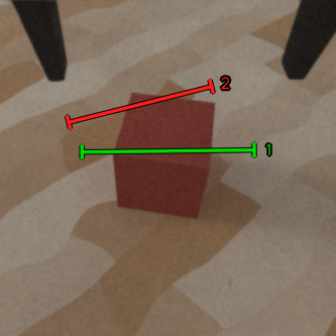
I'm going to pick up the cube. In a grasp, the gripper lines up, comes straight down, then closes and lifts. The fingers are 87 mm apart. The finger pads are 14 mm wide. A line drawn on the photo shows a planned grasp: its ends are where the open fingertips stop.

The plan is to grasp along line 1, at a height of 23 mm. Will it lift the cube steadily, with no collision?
Yes.
